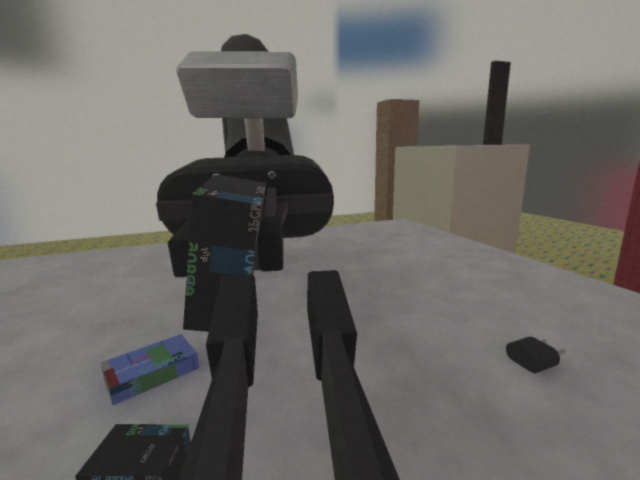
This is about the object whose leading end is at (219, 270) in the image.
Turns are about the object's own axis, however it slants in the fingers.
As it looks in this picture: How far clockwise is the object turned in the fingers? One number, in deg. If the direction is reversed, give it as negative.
12
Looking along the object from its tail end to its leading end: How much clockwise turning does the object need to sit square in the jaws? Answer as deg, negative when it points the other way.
12
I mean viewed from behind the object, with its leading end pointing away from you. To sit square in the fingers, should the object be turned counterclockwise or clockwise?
clockwise
